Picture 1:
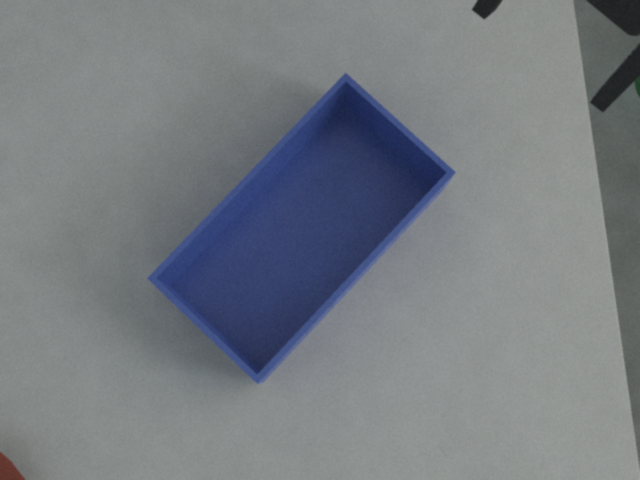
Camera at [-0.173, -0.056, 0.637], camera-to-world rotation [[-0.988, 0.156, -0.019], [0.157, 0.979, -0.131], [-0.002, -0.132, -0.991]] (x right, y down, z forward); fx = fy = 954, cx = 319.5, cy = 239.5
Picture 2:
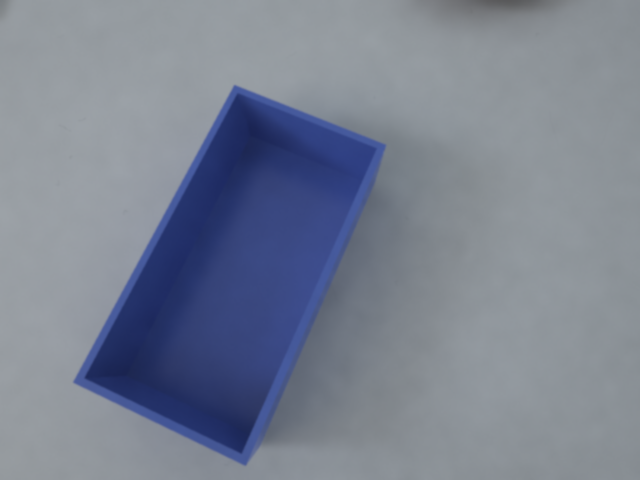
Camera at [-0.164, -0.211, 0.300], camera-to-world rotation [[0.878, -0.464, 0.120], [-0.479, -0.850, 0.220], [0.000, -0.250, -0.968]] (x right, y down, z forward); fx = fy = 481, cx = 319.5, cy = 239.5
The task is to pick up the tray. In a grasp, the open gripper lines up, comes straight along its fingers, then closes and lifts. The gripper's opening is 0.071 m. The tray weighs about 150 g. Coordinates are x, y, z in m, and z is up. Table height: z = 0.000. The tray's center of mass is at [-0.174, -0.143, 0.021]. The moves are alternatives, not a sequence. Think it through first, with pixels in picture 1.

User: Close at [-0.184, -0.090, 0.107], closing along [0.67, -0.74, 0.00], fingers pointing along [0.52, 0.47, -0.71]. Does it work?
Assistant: Open fingertips: [283, 263] and [383, 343]
Their height above the table: 0.107 m
Way in: clear.
Between the pads: nothing. They close 0.062 m short of it.
Answer: No

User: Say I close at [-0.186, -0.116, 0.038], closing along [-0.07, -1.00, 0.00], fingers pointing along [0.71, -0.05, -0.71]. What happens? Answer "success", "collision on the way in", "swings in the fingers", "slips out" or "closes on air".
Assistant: Open fingertips: [322, 213] and [331, 325]
Their height above the table: 0.038 m
Way in: clear.
The fingers overlap it by 0.036 m from their tips.
Width at the pads: 0.039 m
Once gripped, the pads press on it head-on.
Weight: about 150 g
Center of mass: [303, 232]
The pads can hold that.
Answer: success

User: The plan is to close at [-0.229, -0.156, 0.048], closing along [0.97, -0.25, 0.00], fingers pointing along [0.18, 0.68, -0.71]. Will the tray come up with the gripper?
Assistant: Open fingertips: [329, 188] and [442, 199]
Their height above the table: 0.048 m
Way in: a finger hits the tray at [447, 165].
Answer: No

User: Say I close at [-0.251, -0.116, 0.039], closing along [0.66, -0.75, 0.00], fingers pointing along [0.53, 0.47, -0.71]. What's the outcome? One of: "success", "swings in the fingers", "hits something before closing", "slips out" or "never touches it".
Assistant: Open fingertips: [385, 217] and [473, 288]
Their height above the table: 0.039 m
Way in: clear.
The fingers overlap it by 0.033 m from their tips.
Width at the pads: 0.010 m
Once gripped, the pads press on it head-on.
Weight: about 150 g
Center of mass: [303, 232]
The pads can hold that.
Answer: success

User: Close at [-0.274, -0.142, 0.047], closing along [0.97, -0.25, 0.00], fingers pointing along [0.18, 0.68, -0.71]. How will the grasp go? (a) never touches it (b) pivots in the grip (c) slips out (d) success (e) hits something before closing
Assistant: Open fingertips: [402, 199] and [515, 209]
Their height above the table: 0.047 m
Way in: clear.
The fingers overlap it by 0.023 m from their tips.
Width at the pads: 0.020 m
Once gripped, the pads press on it about 20° from head-on.
Weight: about 150 g
Center of mass: [303, 232]
The pads can hold that.
Answer: d
